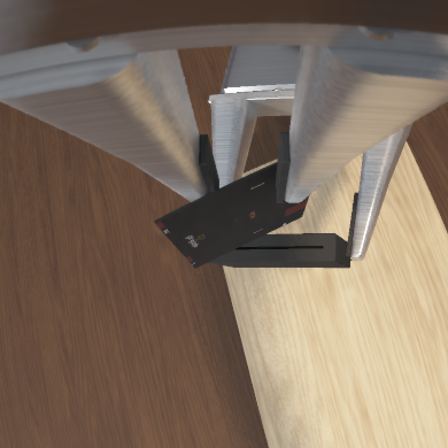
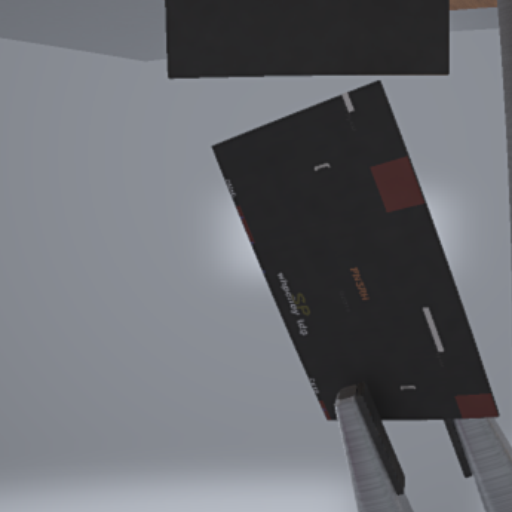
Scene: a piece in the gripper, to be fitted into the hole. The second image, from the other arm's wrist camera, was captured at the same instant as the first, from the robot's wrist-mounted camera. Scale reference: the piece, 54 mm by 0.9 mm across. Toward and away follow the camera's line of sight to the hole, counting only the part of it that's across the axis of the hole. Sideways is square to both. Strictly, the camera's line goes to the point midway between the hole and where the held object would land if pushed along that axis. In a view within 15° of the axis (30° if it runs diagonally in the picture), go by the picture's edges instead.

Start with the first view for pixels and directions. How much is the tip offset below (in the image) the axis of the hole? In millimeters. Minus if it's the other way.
-0.2
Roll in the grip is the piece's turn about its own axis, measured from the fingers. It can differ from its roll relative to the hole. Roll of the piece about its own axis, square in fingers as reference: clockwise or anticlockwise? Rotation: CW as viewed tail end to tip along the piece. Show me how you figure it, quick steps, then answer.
Across its tip, its midline runs from x=197, y=266 to x=298, y=217
Square in the fingers, that would run from x=192, y=243 to x=305, y=240
So it's rolled about 25° anticlockwise
Answer: anticlockwise
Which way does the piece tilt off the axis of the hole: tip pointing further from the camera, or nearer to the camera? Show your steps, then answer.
Tip at x=248, y=241
50 mm back along its center line: x=245, y=212
If it were straight, that would be at x=195, y=224
The difference has a component of 39.0 px nearer to the camera
At about 2.5 px/mm, that's 39.0 / 2.5 = 15.6 mm
Its tail end leans asin(15.6 / 50) = 18° that way, so its tip points further from the camera
Answer: further
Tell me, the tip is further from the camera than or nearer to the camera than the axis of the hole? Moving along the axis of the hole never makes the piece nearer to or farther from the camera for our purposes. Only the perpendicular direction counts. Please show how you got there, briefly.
The first view: tip at x=248, y=241, hole at x=266, y=247
The second view: tip at x=286, y=115, hole at x=307, y=74
Let g be the gap along the axis, d the offset away from the first view's camera, and s the offset downward in the first view
s ≈ -0.2 mm
In the first view it looks 8.6 mm out along the axis: 0.36 g + 0.93 d = 8.6
In the second view it looks 9.8 mm out along the axis: 1.0 g + 0.01 d - 0.07 s = 9.8
Solving: g = 9.7 mm, d = 5.5 mm
Answer: further
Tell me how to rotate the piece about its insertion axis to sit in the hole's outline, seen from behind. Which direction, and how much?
Clockwise, 29 degrees
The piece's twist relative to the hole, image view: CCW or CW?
CCW
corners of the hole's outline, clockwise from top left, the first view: x=216, y=247, x=321, y=245, x=321, y=248, x=216, y=250
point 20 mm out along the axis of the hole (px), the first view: x=250, y=242
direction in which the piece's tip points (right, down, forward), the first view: [0.01, 0.02, 1.00]
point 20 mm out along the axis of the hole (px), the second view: x=309, y=156
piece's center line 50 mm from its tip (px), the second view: x=360, y=304
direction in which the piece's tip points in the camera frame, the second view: [-0.36, -0.93, -0.07]
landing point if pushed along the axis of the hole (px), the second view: x=285, y=75
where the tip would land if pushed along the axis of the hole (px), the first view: x=256, y=244
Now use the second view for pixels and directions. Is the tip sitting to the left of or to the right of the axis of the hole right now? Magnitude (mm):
left, 5.3 mm
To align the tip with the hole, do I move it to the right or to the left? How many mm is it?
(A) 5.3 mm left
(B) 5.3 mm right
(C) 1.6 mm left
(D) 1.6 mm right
B
